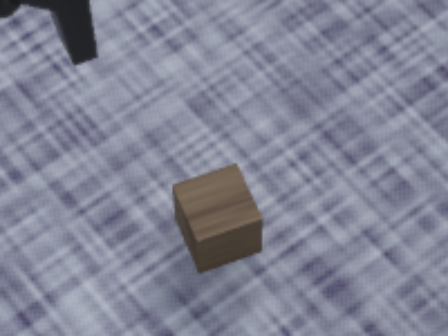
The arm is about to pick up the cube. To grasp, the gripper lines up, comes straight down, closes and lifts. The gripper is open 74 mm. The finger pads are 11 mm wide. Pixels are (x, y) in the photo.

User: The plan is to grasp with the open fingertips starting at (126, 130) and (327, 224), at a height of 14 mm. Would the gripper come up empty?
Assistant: Yes
